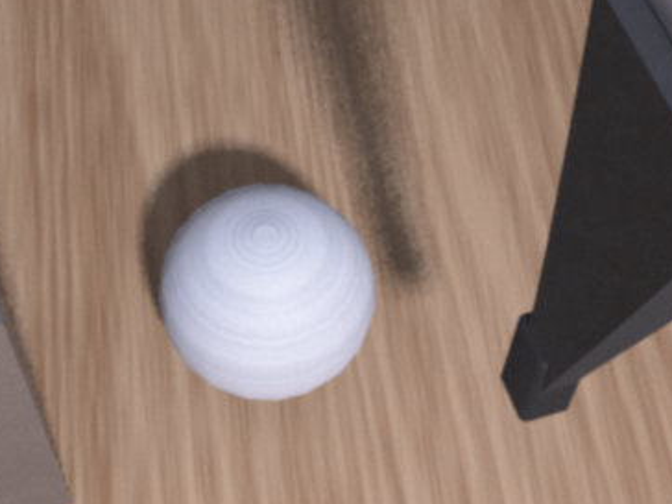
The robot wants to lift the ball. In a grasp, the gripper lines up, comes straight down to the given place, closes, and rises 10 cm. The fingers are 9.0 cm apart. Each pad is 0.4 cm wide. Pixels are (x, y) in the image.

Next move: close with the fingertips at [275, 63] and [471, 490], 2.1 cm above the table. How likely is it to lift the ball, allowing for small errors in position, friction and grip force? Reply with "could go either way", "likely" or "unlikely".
unlikely
